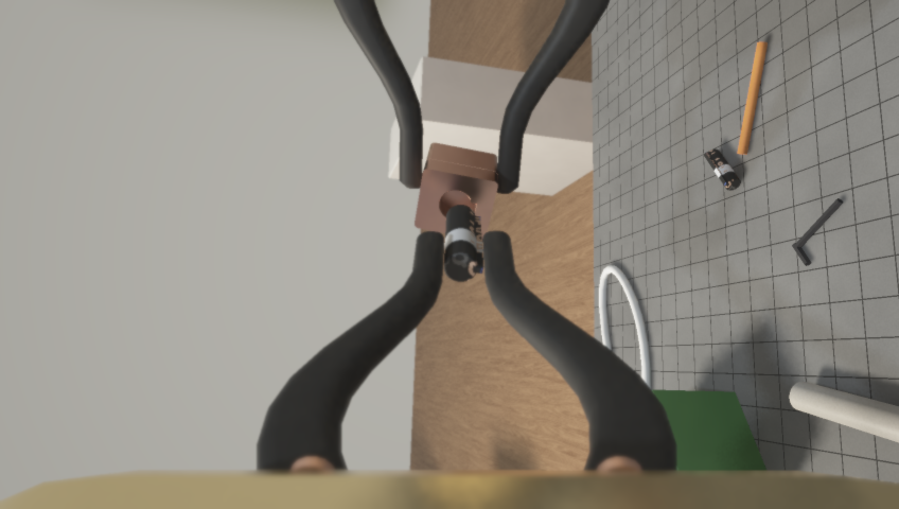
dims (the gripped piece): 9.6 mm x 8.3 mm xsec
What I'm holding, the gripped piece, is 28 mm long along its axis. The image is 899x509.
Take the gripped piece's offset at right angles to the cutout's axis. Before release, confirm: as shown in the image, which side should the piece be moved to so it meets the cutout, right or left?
Left
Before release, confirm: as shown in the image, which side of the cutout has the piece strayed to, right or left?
Right
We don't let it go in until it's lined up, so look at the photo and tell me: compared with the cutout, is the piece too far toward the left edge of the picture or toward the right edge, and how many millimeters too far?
Toward the right edge, 2.0 mm
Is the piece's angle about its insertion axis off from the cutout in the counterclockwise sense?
Yes.
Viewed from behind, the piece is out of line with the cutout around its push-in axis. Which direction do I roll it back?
Clockwise
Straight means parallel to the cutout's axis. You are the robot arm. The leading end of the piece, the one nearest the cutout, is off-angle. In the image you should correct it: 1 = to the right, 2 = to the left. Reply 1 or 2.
1
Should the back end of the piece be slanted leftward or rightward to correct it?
It should be slanted leftward.
